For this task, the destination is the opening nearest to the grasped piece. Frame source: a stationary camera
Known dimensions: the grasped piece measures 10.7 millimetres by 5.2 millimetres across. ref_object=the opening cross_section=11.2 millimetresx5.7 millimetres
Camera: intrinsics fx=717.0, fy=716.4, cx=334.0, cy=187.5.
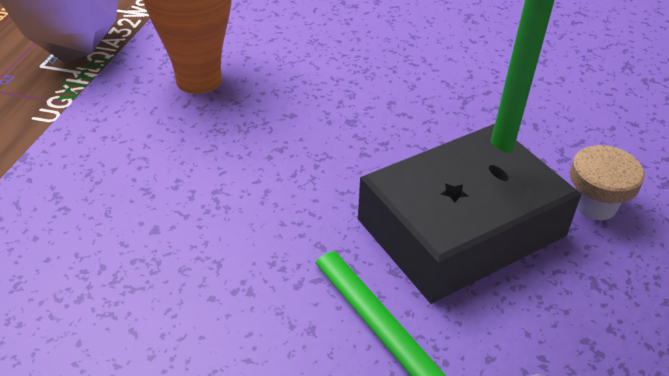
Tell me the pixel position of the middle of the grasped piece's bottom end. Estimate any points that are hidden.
(501,146)

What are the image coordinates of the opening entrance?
(498,172)

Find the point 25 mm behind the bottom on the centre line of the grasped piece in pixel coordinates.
(514,96)

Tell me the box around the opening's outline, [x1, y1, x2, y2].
[488, 165, 508, 181]

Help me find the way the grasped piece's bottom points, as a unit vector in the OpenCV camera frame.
[-0.03, 0.72, 0.69]

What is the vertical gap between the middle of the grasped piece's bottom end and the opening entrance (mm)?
15.6

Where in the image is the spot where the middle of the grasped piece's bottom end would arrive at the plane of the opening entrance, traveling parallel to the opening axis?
(495,174)

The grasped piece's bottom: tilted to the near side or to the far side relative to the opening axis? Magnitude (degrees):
0°

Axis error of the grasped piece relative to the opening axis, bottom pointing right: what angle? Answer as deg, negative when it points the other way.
-1

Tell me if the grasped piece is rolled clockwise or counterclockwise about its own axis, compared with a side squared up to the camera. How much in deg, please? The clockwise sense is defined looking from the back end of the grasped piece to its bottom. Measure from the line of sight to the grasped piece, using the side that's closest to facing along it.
28° clockwise

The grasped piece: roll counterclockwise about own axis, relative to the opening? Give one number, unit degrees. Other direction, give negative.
+13

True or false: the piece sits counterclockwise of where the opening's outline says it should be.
True.

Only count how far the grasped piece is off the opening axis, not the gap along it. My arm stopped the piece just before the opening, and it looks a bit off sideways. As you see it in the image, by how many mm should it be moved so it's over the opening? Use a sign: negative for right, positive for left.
-1.2 mm

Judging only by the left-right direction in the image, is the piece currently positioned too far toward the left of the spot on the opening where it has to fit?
Yes
